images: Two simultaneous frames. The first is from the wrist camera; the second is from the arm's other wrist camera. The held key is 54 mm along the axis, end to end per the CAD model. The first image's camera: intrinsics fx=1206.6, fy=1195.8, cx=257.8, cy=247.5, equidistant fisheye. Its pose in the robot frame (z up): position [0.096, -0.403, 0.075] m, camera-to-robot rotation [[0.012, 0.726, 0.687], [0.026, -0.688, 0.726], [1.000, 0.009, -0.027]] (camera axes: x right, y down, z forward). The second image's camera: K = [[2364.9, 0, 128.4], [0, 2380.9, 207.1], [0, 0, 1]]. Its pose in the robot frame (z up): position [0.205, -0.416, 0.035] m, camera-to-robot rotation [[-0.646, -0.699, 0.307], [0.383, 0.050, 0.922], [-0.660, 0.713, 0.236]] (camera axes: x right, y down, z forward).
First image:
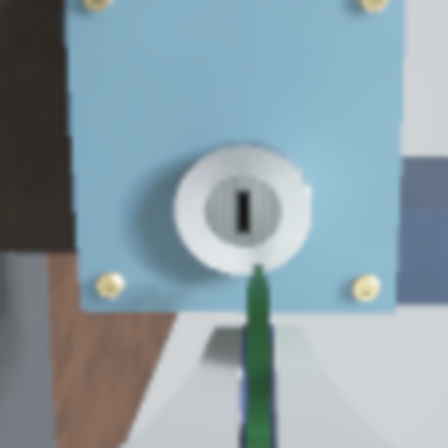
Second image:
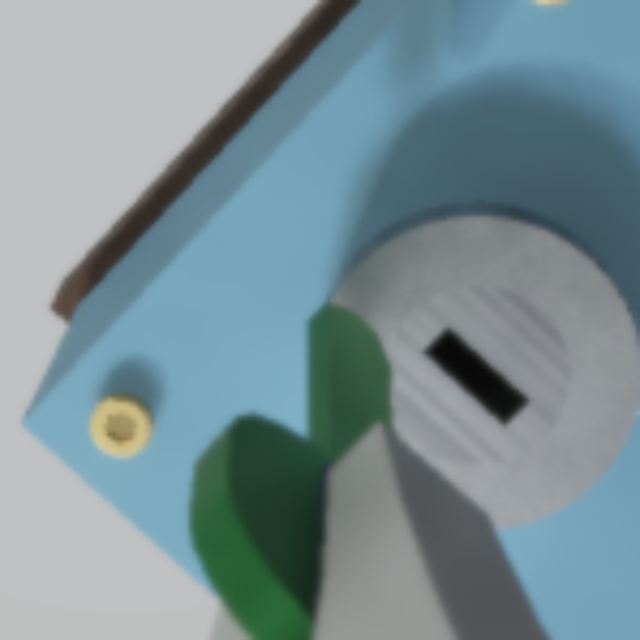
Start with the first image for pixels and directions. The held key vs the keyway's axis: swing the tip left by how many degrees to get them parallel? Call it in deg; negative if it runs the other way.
-1
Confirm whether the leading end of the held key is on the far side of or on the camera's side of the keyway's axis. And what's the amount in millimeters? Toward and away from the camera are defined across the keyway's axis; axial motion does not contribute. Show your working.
The first image: tip at (258, 269), keyway at (243, 211)
The second image: tip at (355, 331), keyway at (476, 376)
Let g be the gap along the axis, d the offset away from the first image's camera, and s the offset to the right in the first image
s ≈ 3.5 mm
In the first image it looks 9.5 mm out along the axis: 0.33 g + 0.94 d - 0.02 s = 9.5
In the second image it looks -4.0 mm out along the axis: 0.29 g - 0.79 d + 0.54 s = -4.0
Solving: g = 3.8 mm, d = 8.8 mm
Answer: 8.8 mm to the far side
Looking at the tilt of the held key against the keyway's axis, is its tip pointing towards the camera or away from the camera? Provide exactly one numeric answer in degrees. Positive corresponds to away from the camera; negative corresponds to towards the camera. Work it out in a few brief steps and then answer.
If it were straight, the held key would be seen about 22° from end-on
It's seen about 18° from end-on
Its rear end leans 22 - 18 = 4° towards the camera, so its tip points away from the camera
Answer: 4
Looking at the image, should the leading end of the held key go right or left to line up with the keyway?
left
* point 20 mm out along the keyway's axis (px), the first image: (238, 253)
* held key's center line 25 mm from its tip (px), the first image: (258, 319)
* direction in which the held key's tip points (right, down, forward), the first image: [0.00, -0.29, 0.96]
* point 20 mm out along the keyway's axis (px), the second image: (487, 468)
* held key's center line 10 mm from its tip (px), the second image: (358, 383)
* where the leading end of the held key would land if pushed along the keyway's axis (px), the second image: (356, 316)
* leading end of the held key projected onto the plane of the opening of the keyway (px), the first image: (258, 261)
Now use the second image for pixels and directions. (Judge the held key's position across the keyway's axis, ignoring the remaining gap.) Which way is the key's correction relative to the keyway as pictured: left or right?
Right
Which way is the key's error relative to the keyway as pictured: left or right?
Left
